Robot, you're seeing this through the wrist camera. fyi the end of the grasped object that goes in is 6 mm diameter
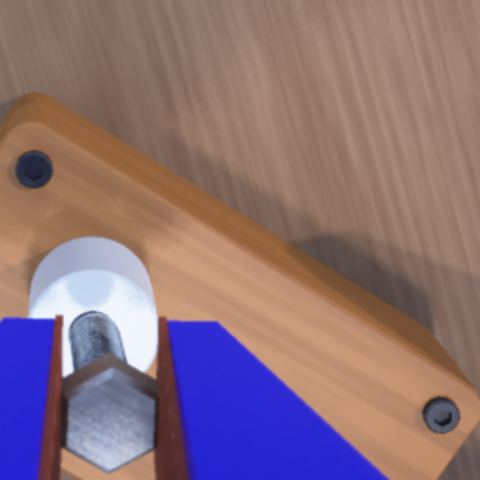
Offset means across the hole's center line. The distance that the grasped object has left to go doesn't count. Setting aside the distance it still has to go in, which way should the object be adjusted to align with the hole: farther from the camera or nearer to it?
Farther
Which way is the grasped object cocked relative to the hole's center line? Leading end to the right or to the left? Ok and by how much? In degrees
3 degrees left
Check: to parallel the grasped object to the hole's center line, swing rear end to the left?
Yes
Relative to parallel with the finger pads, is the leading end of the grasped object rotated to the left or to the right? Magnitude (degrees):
4 degrees left
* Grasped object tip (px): (94,336)
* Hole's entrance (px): (93,335)
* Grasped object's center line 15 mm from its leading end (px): (104,386)
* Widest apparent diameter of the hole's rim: 51 px
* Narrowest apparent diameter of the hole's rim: 48 px
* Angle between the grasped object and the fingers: 4 degrees
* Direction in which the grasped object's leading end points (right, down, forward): [-0.07, -0.16, 0.98]
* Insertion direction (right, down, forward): [-0.02, -0.18, 0.98]
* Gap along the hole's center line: 10 mm
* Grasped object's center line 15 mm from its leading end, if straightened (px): (97,388)
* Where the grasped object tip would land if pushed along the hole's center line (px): (93,307)
